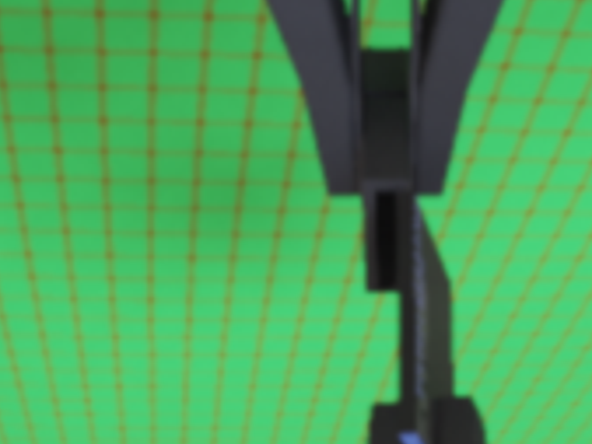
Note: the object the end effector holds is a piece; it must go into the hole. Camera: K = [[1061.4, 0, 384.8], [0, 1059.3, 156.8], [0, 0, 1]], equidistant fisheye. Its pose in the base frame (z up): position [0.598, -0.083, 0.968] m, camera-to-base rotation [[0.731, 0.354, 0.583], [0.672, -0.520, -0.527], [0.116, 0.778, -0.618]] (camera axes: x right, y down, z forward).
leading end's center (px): (427, 240)
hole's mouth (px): (385, 243)
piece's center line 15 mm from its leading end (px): (428, 341)
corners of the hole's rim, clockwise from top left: (374, 190), (396, 190), (394, 290), (375, 290)
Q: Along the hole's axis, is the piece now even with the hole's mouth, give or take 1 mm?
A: yes
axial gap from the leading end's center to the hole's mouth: 0.0 cm
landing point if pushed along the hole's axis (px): (427, 237)
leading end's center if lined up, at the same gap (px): (385, 246)
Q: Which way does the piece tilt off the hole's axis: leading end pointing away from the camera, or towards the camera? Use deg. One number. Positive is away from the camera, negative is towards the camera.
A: -1
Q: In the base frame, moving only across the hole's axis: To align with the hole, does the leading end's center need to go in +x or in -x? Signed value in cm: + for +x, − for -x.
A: -0.3
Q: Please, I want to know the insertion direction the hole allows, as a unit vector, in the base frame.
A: [0.07, 0.09, -0.99]
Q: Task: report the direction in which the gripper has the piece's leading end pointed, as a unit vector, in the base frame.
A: [0.06, 0.11, -0.99]
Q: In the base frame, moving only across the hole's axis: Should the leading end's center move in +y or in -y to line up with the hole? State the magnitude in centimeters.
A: 0.5 cm -y
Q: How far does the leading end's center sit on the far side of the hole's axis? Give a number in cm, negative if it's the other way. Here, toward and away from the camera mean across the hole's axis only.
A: -0.1
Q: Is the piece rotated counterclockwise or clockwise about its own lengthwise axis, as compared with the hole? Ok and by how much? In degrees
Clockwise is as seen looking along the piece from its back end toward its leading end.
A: 14° counterclockwise
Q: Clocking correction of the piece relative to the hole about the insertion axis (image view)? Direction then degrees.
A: CW 14 deg
